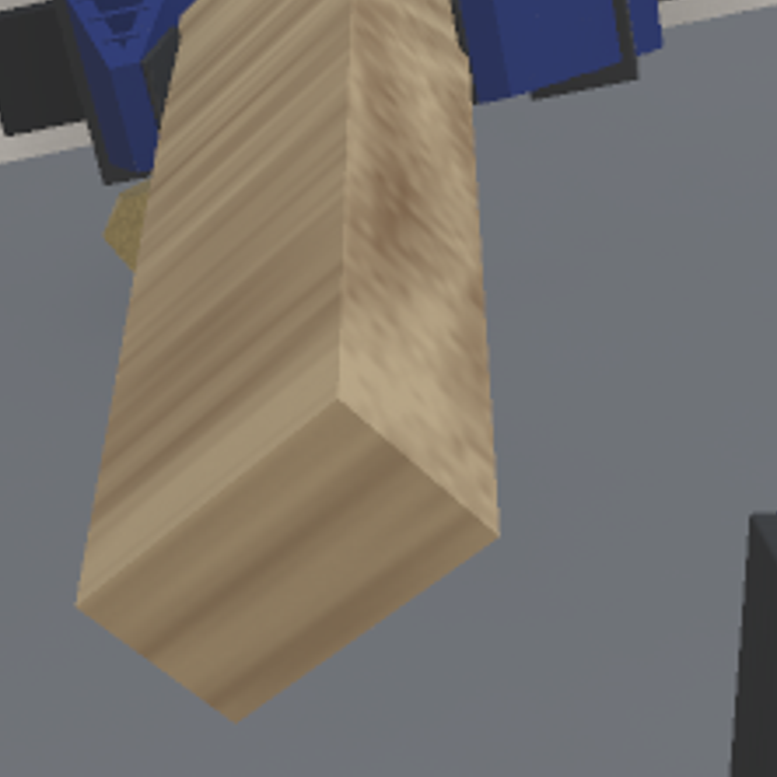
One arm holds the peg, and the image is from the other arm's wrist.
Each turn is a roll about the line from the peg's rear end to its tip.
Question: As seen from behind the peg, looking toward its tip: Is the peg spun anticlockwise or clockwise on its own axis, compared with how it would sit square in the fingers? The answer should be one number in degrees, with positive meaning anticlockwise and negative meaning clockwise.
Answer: -30
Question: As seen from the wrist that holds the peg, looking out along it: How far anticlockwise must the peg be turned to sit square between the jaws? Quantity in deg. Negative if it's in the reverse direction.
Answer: 30
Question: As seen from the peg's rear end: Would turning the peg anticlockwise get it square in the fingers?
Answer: yes
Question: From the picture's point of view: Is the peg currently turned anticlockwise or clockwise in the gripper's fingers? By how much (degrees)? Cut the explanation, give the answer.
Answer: anticlockwise, 30 degrees
